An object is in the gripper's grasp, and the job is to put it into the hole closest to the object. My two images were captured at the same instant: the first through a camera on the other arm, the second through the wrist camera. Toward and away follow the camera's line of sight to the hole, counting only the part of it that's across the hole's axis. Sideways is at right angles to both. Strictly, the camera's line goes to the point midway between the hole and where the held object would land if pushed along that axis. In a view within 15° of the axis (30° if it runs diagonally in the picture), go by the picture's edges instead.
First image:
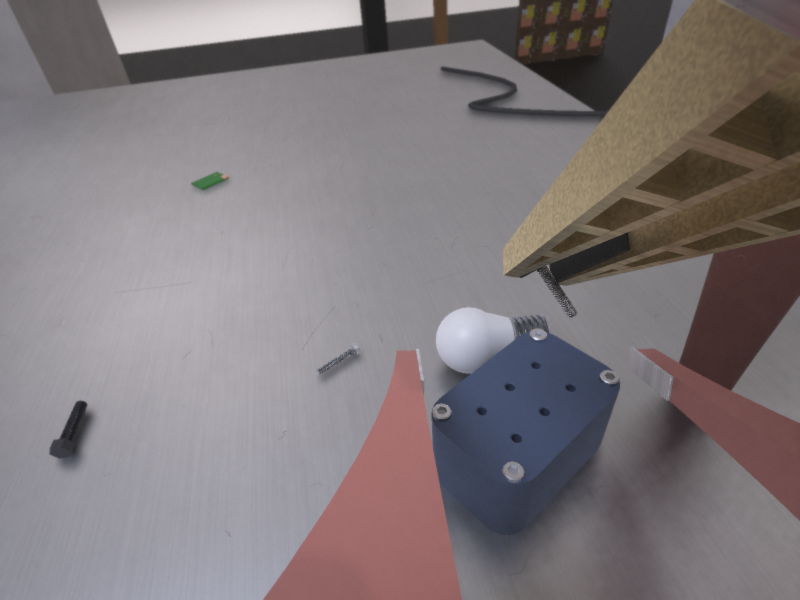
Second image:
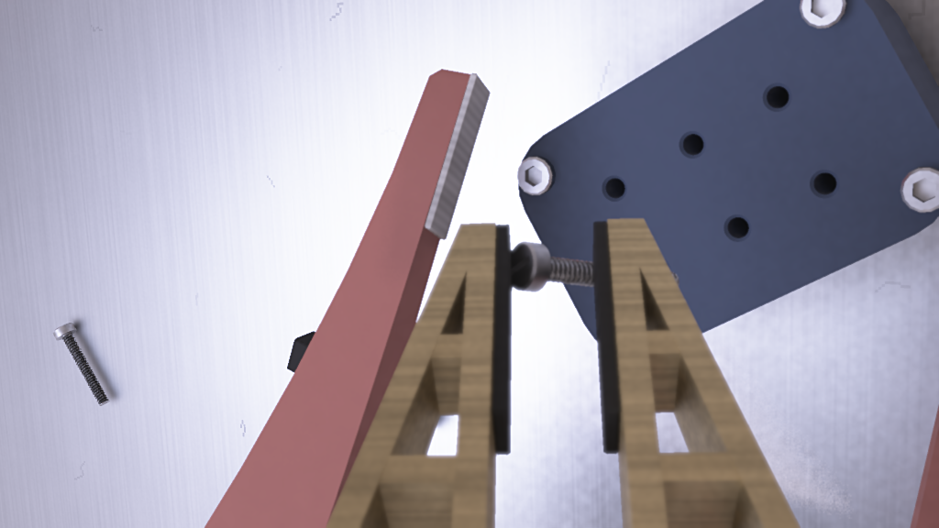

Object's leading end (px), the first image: (572, 314)
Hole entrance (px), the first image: (545, 411)
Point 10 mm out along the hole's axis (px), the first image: (548, 392)
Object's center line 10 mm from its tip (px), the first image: (556, 290)
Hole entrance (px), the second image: (737, 228)
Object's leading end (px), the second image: (671, 283)
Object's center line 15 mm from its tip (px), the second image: (576, 272)
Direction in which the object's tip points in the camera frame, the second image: [0.84, 0.10, 0.54]
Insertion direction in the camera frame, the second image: [0.45, -0.17, 0.88]
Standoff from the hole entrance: 44.3 mm
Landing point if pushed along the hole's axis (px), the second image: (752, 230)
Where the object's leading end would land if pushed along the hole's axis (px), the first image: (552, 410)
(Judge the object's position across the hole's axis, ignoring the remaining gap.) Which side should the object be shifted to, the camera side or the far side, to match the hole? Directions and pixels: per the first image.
The camera side, 1.1 mm.
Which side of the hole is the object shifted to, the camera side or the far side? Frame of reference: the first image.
The far side, 1.1 mm.
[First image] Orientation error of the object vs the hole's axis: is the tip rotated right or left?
Right
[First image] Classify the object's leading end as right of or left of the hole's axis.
Right
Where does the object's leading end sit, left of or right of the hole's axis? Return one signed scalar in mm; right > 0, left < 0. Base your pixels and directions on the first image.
2.1
